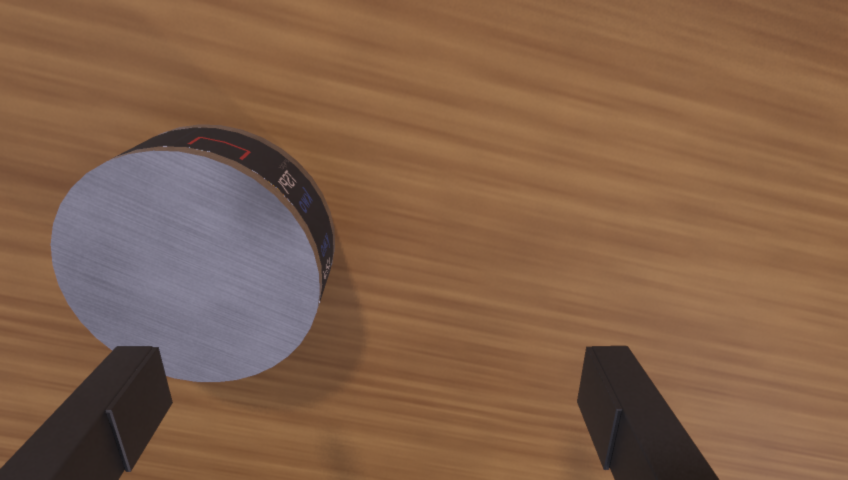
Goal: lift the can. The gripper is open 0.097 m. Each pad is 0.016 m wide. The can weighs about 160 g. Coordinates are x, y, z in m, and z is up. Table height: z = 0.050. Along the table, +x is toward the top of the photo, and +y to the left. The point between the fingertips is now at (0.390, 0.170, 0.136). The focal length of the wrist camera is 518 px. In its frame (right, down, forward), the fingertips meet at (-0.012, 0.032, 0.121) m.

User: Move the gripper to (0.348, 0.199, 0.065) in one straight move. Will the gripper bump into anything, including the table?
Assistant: Yes
